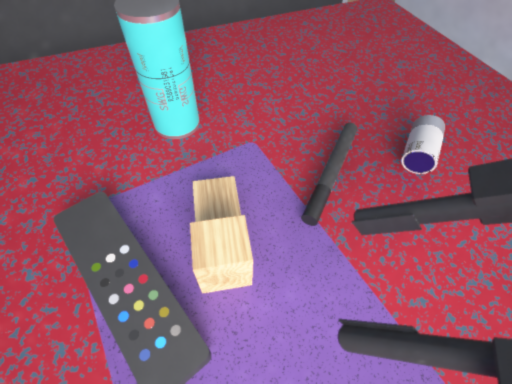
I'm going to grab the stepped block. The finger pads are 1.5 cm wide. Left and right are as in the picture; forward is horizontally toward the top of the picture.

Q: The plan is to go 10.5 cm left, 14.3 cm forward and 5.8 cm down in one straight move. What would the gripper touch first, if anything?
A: The stepped block
